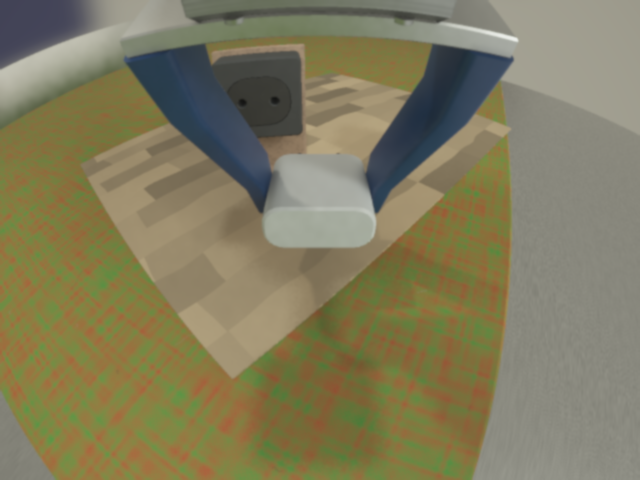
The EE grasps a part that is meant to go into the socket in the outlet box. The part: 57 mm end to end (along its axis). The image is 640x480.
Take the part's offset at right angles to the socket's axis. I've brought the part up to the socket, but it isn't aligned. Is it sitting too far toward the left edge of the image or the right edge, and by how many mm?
The right edge, 32 mm
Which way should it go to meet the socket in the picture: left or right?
Left
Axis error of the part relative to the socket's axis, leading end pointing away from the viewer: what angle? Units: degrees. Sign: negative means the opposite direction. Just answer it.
0.1
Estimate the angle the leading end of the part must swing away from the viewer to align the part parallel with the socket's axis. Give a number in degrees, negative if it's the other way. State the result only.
-0.1
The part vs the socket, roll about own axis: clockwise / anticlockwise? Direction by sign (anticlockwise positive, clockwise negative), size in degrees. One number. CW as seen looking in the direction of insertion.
0.0
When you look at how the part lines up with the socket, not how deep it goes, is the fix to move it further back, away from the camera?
No
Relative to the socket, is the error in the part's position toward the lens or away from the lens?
Away from the lens
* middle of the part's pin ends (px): (318, 156)
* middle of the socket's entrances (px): (258, 102)
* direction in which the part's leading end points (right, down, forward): [0.00, -0.67, 0.74]
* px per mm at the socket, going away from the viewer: 1.6
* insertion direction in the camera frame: [-0.09, -0.67, 0.74]
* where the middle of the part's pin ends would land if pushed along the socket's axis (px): (312, 126)
